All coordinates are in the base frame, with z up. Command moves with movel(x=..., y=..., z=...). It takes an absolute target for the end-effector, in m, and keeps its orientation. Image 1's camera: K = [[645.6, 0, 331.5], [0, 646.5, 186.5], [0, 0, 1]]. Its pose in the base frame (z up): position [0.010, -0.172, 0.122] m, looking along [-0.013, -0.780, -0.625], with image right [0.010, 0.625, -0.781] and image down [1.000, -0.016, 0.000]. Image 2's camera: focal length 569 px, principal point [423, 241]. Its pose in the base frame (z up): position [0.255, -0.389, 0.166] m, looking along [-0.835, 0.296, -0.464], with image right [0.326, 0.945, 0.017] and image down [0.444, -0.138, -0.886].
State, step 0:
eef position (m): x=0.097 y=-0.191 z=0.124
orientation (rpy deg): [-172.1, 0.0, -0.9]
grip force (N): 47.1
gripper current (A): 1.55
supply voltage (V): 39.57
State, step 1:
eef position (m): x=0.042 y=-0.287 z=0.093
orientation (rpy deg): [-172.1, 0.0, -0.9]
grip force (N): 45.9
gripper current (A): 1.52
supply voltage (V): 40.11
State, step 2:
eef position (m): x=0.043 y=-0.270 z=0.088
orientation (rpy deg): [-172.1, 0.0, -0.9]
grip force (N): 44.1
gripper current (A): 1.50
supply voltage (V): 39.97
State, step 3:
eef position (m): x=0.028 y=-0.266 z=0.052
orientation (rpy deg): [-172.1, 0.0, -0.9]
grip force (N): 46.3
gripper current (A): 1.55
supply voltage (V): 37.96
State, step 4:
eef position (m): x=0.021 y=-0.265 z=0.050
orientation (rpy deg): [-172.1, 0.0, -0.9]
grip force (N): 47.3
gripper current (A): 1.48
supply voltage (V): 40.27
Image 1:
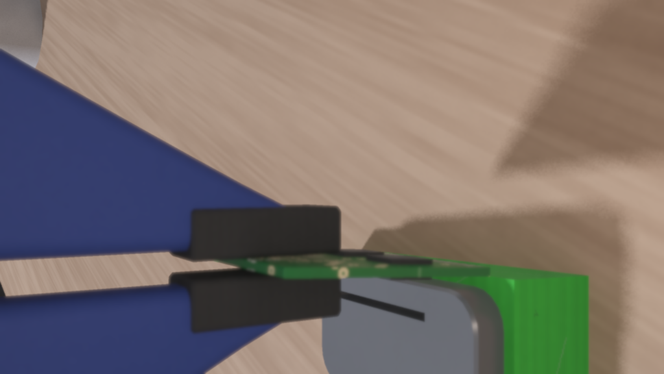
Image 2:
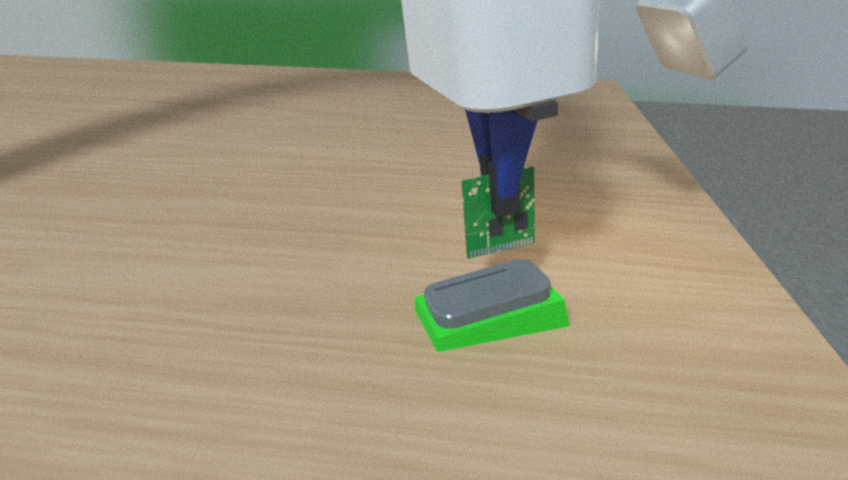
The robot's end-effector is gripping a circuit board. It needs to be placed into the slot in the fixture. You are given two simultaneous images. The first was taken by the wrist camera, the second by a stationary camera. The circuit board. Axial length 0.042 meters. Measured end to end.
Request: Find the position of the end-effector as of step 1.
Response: x=0.042 y=-0.287 z=0.093
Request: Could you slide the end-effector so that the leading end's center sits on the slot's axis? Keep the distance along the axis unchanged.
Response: movel(x=0.033, y=-0.287, z=0.047)
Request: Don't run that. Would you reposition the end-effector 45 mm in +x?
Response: movel(x=0.066, y=-0.265, z=0.050)
